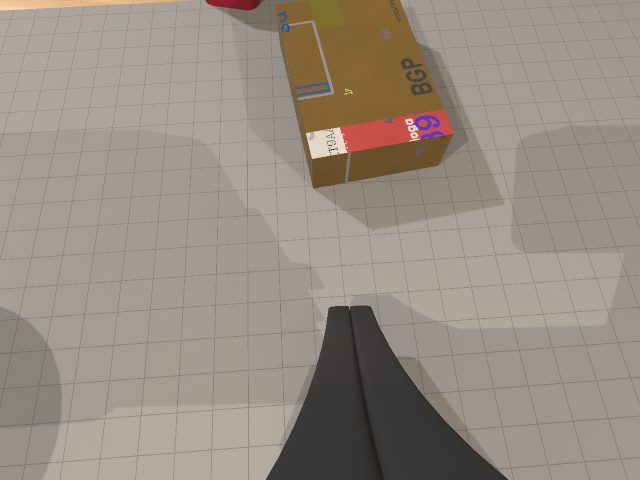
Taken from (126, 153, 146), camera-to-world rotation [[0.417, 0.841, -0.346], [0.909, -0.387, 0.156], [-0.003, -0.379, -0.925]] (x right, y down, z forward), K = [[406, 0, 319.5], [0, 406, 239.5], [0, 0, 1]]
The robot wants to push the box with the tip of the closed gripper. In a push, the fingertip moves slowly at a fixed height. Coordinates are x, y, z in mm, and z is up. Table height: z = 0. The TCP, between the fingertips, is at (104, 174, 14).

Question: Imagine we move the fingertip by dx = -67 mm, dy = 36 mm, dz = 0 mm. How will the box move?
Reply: It slides along with almost no turn.

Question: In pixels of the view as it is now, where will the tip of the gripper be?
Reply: (355, 124)

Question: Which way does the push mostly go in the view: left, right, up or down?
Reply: up
